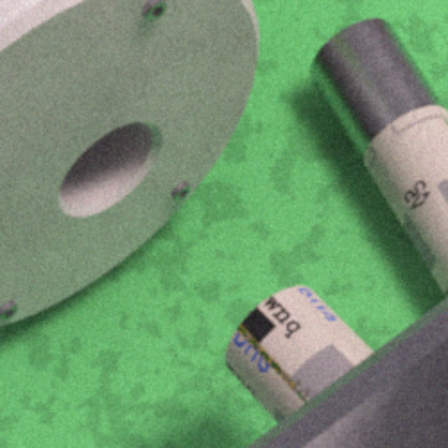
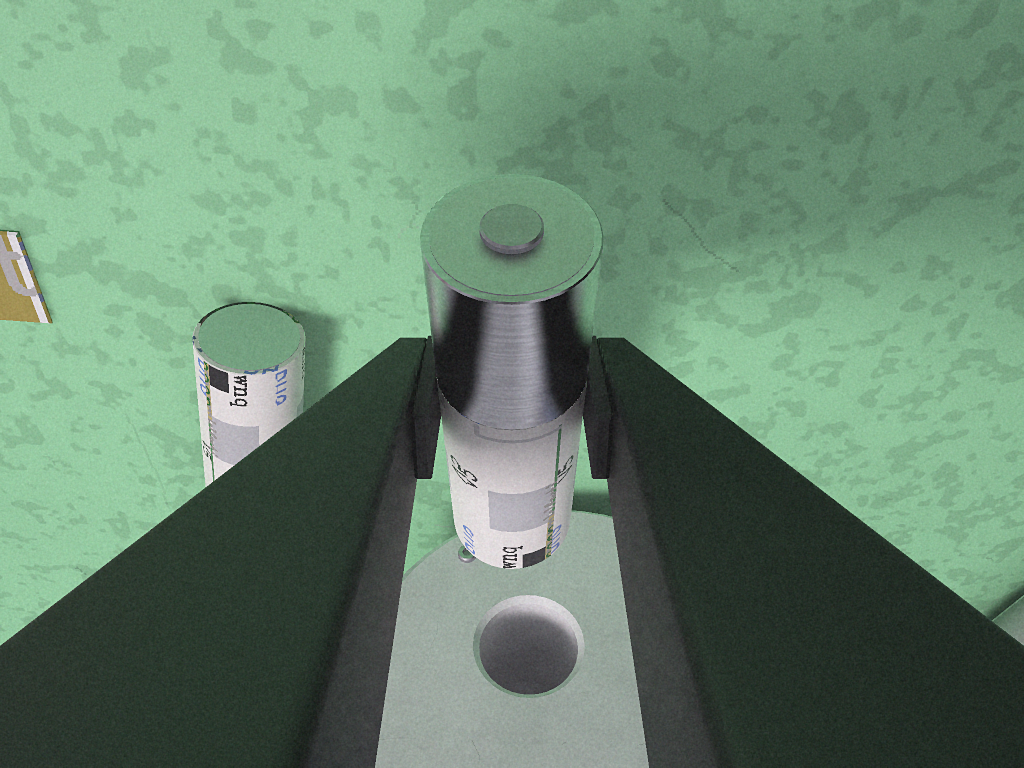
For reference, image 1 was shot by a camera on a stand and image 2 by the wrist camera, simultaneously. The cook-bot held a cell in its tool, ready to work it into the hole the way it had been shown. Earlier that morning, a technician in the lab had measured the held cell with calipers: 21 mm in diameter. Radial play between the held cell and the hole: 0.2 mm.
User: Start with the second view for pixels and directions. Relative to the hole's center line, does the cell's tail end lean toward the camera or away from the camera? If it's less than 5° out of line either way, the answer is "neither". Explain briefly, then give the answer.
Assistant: Tip at (512, 515)
50 mm back along its center line: (511, 342)
If it were straight, that would be at (512, 299)
The difference has a component of 39.3 px toward the camera
At about 4.77 px/mm, that's 39.3 / 4.77 = 8.2 mm
Its tail end leans asin(8.2 / 50) = 9° that way, so its tip points away from the camera
Answer: toward
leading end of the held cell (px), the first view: (270, 329)
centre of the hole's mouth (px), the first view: (111, 170)
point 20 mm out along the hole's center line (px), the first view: (174, 244)
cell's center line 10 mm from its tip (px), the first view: (304, 365)
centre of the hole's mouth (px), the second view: (528, 644)
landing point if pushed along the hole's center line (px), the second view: (512, 637)
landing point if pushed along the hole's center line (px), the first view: (127, 164)
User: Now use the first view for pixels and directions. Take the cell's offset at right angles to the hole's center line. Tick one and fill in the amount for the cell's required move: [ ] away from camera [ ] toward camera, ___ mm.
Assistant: Toward camera, 2.4 mm
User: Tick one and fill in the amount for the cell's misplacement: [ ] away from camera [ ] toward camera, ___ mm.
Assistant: Away from camera, 2.4 mm
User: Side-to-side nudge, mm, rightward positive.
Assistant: -3.1 mm
